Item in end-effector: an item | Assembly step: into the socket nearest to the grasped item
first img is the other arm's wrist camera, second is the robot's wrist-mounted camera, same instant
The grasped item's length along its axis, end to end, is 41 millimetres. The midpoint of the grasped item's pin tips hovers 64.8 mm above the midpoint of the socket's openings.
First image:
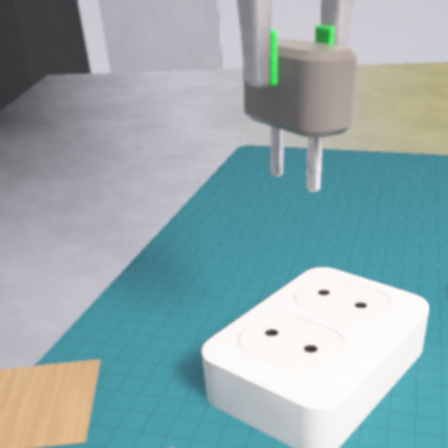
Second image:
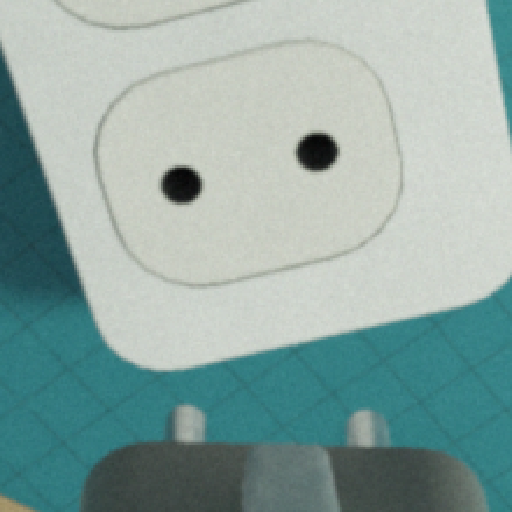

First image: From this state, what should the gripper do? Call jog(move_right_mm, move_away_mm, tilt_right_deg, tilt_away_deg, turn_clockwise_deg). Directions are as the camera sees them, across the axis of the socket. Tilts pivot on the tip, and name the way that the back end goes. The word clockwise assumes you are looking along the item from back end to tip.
jog(-1.4, 0.9, -1, -2, -16)
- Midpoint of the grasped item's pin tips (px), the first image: (294, 181)
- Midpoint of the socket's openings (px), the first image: (290, 340)
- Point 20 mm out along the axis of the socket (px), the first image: (290, 297)
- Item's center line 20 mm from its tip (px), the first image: (296, 118)
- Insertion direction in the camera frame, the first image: [0.02, 0.82, 0.57]
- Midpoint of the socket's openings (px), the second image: (248, 168)
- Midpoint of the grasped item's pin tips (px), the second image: (275, 423)
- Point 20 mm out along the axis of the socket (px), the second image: (252, 235)
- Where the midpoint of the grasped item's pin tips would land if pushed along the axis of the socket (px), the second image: (260, 165)
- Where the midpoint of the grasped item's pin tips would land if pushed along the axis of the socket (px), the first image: (294, 341)
